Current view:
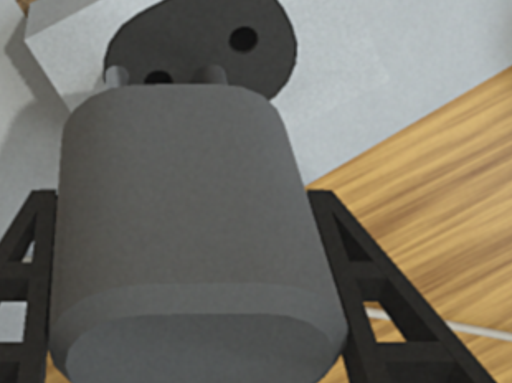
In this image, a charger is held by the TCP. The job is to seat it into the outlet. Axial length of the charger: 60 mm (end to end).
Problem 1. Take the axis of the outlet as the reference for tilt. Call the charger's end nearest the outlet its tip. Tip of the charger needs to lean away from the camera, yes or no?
Yes
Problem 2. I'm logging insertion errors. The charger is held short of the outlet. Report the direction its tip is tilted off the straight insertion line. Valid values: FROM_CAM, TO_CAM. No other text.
TO_CAM
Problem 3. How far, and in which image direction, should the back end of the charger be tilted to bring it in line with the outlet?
6° to the right
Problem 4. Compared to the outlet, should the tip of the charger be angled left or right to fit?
Left.
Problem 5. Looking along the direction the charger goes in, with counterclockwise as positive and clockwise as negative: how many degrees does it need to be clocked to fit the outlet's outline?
28°
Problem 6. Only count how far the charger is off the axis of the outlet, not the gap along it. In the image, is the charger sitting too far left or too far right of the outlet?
Left
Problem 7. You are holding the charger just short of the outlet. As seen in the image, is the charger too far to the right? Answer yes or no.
No
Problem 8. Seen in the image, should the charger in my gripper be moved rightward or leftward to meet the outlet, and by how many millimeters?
Rightward, 7 mm
